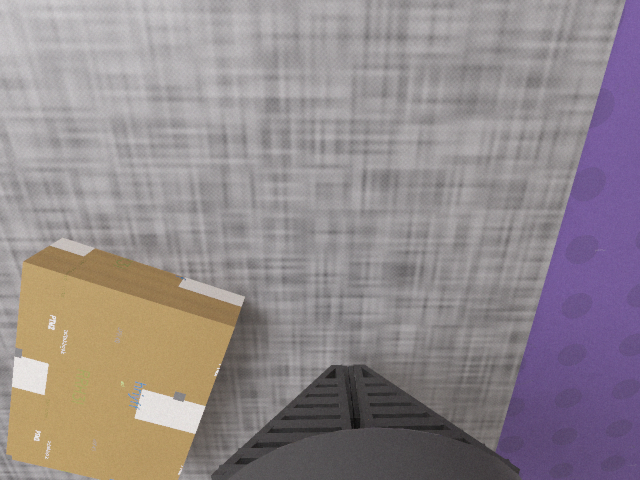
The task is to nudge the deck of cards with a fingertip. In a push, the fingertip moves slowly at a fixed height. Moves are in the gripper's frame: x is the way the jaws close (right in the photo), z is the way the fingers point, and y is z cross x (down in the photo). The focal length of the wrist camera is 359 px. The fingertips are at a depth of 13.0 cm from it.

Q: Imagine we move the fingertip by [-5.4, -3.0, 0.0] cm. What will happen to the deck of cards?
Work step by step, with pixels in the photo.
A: The push goes from [347, 371] to [183, 302].
In the photo, it goes mostly left.
The center of mass is at [122, 379]. Projected to the push's height, it's at [118, 385].
The push's line passes above the center of mass.
Pushing left, above the center of mass, turns it counterclockwise.
Answer: It slides, and turns counterclockwise by about 20° (seen from above).
